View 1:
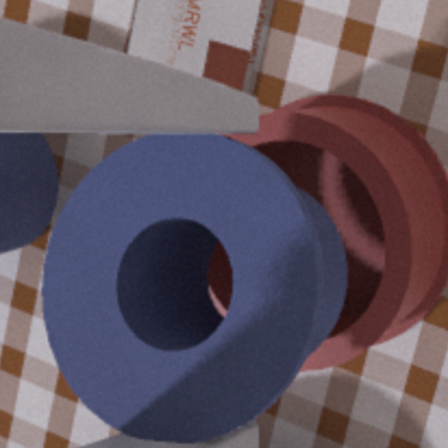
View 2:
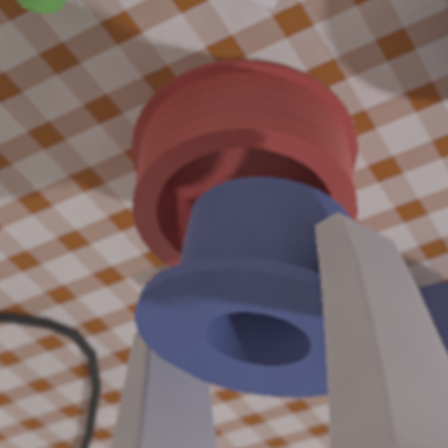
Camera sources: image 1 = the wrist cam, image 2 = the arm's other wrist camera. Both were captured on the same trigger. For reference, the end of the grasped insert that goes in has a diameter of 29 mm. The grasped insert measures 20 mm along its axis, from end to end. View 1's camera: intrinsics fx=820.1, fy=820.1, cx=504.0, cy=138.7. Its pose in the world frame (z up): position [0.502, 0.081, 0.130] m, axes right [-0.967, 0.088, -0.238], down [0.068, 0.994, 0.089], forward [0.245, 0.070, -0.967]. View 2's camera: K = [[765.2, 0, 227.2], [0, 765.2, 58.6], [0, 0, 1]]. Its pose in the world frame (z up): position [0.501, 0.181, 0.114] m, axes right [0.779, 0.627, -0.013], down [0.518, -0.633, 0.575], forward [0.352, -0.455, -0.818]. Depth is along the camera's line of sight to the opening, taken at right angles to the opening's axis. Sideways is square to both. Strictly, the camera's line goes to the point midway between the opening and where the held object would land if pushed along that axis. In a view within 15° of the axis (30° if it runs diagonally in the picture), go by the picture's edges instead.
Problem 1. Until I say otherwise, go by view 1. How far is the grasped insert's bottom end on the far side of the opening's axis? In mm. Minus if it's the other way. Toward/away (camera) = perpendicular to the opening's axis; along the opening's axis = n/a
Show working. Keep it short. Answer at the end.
View 1: leading end at (257, 275), opening at (288, 243)
View 2: leading end at (272, 230), opening at (244, 214)
Let g be the gap along the axis, d the offset away from view 1's camera, and s the offset downward in view 1
s ≈ 2.5 mm
In view 1 it looks 5.9 mm out along the axis: 0.52 g + 0.86 d - 0.02 s = 5.9
In view 2 it looks 2.7 mm out along the axis: 0.73 g + 0.23 d - 0.65 s = 2.7
Solving: g = 4.6 mm, d = 4.1 mm
Answer: 4.1

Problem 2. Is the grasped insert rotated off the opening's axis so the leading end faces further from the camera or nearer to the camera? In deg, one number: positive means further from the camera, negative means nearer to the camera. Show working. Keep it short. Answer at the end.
Leading end at (257, 275)
20 mm back along its center line: (175, 283)
If it were straight, that would be at (173, 314)
The difference has a component of 12.3 px nearer to the camera
At about 6.75 px/mm, that's 12.3 / 6.75 = 1.8 mm
Its back end leans asin(1.8 / 20) = 5° that way, so its leading end points further from the camera
Answer: 5

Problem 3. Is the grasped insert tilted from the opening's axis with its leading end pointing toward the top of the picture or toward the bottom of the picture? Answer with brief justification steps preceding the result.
Leading end at (257, 275)
20 mm back along its center line: (175, 283)
If it were straight, that would be at (173, 314)
The difference has a component of 27.3 px toward the top of the picture
At about 7.91 px/mm, that's 27.3 / 7.91 = 3.5 mm
Its back end leans asin(3.5 / 20) = 10° that way, so its leading end points toward the bottom of the picture
Answer: Down

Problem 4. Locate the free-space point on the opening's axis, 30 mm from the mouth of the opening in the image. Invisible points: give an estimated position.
(163, 297)

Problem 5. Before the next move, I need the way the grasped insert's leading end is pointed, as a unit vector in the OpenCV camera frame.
[0.22, 0.11, 0.97]

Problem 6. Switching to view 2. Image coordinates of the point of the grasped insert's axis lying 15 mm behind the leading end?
(261, 308)

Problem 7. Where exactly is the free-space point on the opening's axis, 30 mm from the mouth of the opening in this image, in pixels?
(245, 365)

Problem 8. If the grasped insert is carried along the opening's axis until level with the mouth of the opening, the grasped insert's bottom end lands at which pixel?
(271, 211)

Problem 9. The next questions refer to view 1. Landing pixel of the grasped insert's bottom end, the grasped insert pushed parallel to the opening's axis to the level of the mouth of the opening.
(272, 267)
